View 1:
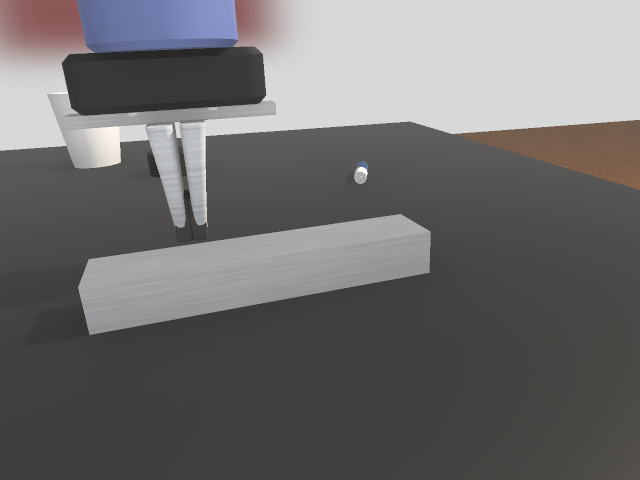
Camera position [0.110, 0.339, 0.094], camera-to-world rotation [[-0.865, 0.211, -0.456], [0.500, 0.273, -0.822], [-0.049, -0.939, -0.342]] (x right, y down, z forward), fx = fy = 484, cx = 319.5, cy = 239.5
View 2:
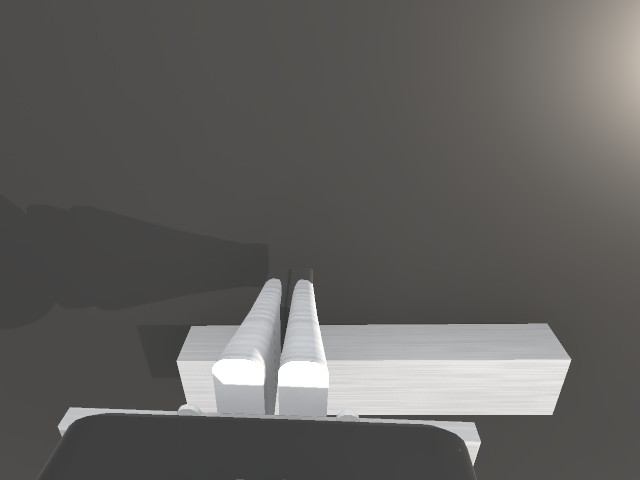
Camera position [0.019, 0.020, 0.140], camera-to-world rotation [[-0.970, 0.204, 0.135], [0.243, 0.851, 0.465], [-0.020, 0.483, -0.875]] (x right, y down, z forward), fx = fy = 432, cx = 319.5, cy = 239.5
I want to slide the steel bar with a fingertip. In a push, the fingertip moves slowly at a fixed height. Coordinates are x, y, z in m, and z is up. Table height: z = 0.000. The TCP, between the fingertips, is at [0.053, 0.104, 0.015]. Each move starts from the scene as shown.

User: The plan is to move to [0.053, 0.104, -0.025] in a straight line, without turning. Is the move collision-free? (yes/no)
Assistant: no

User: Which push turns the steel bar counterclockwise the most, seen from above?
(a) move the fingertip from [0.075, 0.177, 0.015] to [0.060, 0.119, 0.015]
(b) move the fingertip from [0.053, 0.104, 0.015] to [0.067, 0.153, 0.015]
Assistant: (b)

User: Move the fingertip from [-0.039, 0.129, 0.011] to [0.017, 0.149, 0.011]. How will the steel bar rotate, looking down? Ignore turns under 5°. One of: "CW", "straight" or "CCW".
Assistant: CW

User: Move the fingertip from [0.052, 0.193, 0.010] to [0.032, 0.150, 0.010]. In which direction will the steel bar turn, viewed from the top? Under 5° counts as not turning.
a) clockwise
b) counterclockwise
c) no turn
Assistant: c

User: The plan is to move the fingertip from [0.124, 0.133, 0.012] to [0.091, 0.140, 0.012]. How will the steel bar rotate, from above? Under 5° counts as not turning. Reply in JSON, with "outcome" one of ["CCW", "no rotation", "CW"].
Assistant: {"outcome": "no rotation"}

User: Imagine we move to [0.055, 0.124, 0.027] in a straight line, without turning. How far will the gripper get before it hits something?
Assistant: All the way
